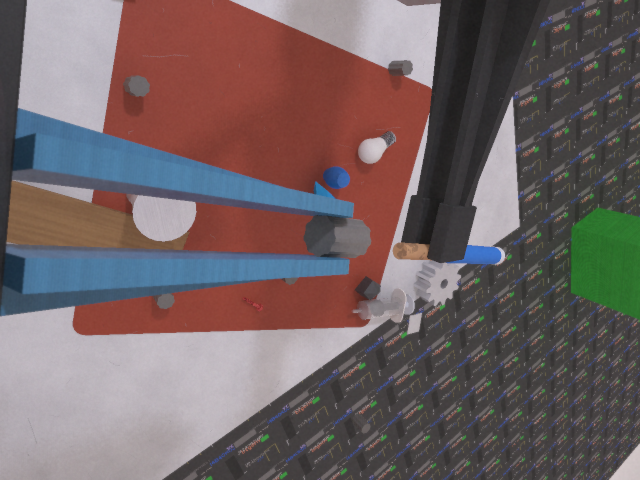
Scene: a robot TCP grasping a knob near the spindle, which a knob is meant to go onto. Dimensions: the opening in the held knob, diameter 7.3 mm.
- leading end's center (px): (355, 238)
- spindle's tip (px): (399, 250)
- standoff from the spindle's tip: 29.1 mm
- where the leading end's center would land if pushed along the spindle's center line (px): (400, 241)
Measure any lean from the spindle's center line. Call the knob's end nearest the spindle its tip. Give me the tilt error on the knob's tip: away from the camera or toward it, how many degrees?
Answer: Away from the camera, 4°
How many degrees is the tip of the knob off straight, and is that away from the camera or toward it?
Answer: 4°, away from the camera
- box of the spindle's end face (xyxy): [392, 242, 407, 259]
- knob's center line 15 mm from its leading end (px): (329, 236)
